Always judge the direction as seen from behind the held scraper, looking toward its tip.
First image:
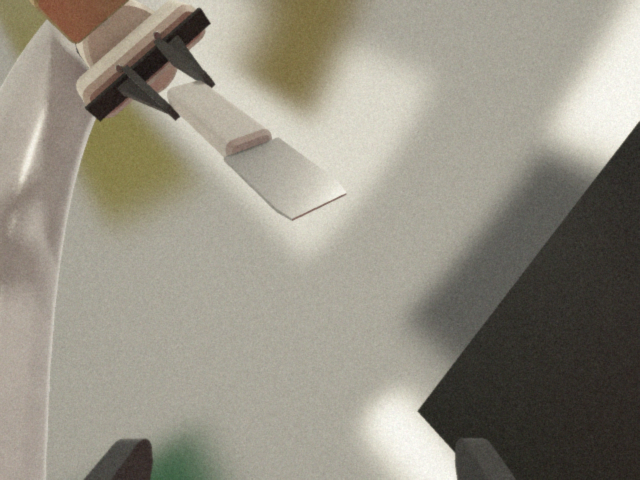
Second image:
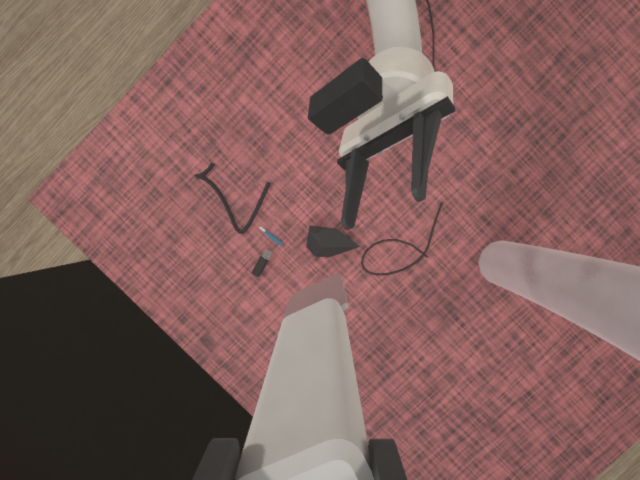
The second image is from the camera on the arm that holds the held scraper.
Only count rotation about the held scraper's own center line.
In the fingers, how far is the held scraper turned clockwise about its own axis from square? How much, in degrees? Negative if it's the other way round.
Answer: -25

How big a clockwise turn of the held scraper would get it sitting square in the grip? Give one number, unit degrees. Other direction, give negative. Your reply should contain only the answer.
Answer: +25
